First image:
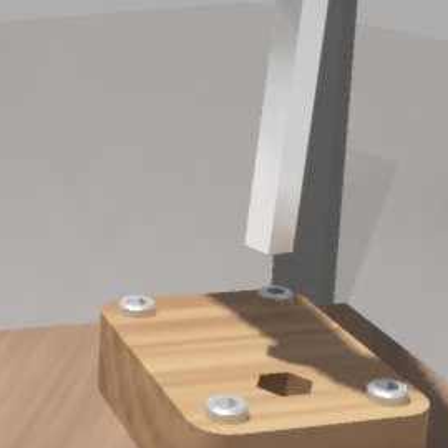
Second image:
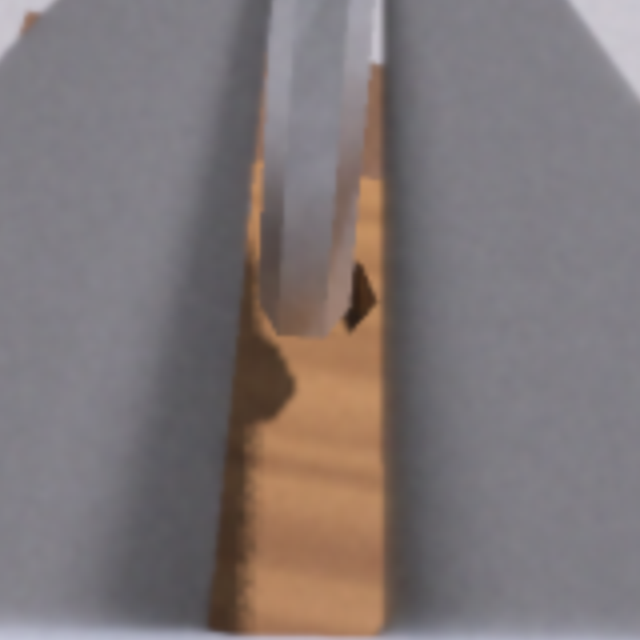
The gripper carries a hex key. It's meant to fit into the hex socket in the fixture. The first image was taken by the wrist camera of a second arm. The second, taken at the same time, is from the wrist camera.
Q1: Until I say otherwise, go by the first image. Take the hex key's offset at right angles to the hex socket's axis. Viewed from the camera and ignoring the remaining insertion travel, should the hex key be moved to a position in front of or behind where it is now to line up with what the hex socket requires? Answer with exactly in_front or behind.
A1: in_front
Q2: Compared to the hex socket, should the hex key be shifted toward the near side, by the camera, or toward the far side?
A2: Toward the near side, 10.0 mm.
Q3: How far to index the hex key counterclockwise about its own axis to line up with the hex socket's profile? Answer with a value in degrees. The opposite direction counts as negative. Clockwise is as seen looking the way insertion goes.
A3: -5.7
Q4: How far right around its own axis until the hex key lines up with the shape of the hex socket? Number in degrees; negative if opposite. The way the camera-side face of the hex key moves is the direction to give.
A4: -5.7
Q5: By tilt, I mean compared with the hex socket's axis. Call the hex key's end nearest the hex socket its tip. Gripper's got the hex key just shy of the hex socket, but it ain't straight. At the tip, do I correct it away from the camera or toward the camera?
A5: Toward
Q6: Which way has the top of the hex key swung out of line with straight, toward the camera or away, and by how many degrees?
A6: Toward the camera, 8.1°
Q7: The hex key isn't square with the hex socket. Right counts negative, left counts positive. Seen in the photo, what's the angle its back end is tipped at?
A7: -3.5°
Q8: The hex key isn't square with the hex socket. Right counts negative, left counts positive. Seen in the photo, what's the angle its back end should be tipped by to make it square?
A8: 3.5°
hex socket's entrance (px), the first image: [284, 384]
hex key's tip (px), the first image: [268, 245]
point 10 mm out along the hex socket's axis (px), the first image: [289, 315]
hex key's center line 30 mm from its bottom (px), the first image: [295, 45]
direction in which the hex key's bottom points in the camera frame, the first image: [-0.09, 0.94, 0.34]
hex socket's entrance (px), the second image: [332, 295]
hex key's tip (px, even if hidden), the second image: [303, 306]
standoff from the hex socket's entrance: 16.4 mm
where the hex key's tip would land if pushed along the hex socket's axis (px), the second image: [301, 400]
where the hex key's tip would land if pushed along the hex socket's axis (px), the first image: [261, 353]
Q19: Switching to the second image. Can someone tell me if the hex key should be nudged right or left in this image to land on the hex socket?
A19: It should be nudged right.
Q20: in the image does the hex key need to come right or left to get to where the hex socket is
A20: right
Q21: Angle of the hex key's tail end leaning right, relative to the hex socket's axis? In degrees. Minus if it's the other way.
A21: 1.5
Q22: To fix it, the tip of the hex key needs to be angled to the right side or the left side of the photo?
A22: It needs to be angled to the right side.
